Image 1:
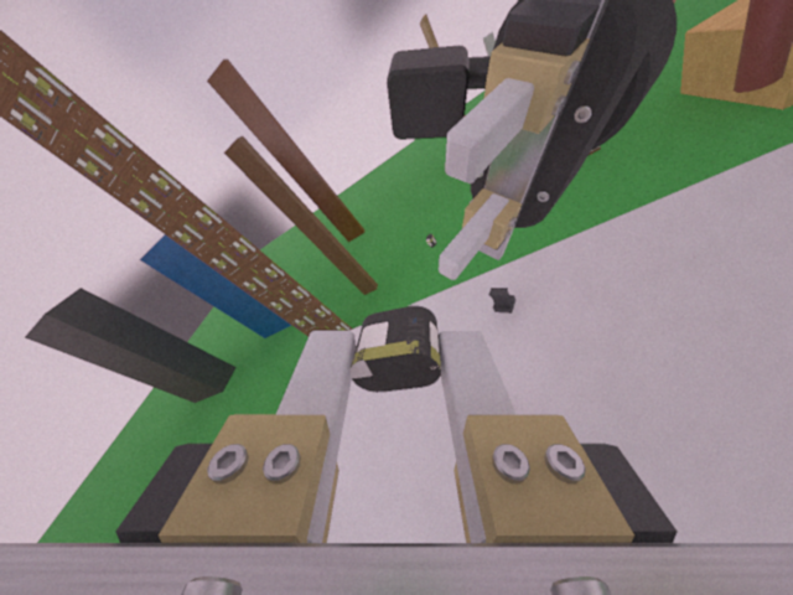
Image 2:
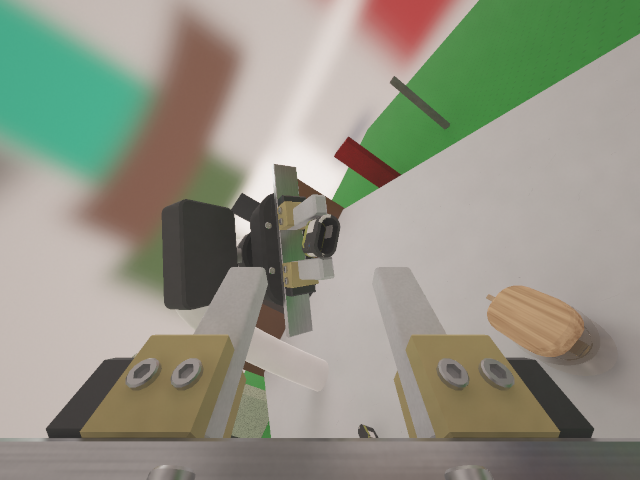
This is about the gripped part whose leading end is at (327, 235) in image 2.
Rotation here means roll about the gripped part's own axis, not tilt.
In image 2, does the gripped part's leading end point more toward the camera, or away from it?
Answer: Toward

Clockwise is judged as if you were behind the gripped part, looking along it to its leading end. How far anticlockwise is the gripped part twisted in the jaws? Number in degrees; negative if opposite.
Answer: 18

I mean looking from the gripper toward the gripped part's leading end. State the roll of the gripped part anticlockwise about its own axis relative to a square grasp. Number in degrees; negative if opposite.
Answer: 18

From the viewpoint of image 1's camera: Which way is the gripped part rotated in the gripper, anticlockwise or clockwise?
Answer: Anticlockwise
